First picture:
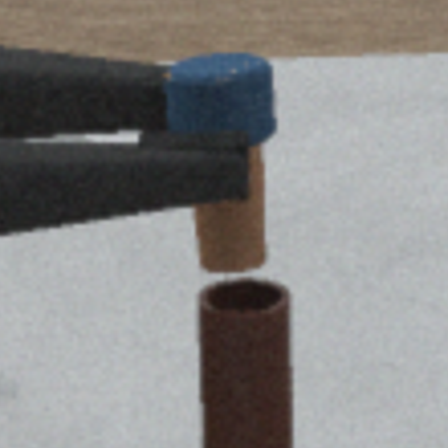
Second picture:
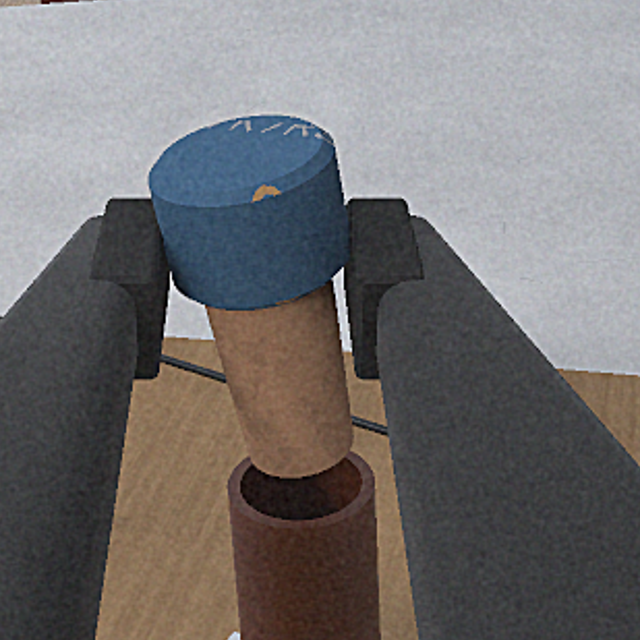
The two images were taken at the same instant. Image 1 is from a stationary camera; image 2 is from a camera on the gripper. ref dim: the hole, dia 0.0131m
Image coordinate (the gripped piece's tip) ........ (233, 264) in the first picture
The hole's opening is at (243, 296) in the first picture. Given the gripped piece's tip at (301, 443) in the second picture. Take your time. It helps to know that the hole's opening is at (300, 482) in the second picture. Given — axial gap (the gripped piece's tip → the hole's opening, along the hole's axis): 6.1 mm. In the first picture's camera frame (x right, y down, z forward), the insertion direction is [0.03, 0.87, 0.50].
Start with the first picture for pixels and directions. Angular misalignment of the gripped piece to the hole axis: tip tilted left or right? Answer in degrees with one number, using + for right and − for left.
2.7

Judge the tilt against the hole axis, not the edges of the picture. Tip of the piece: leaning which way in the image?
Right

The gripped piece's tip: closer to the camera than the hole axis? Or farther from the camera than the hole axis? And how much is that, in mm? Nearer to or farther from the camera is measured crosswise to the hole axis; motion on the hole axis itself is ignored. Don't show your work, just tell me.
0 mm

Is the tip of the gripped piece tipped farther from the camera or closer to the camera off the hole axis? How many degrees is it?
7.0° closer

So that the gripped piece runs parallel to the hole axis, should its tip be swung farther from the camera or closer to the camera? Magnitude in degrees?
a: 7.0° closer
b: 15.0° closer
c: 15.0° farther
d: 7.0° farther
d
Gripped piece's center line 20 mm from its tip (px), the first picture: (224, 147)
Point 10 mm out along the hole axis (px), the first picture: (242, 241)
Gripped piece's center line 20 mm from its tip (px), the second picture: (266, 278)
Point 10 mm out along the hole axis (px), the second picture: (295, 402)
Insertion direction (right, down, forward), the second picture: [0.06, 0.91, 0.41]
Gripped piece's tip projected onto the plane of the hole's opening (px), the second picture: (304, 491)
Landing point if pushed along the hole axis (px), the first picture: (234, 297)

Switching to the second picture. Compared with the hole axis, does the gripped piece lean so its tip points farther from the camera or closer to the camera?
Farther
